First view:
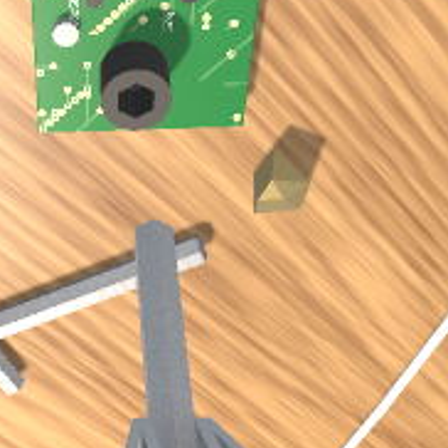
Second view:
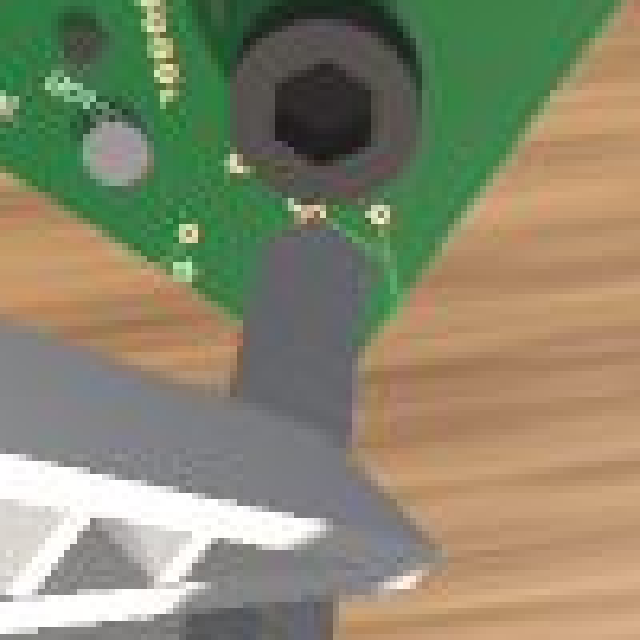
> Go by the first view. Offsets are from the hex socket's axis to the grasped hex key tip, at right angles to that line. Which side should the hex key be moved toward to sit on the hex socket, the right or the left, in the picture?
left
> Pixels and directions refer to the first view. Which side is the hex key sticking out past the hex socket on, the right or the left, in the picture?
right
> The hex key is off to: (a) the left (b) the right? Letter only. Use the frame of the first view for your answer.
b
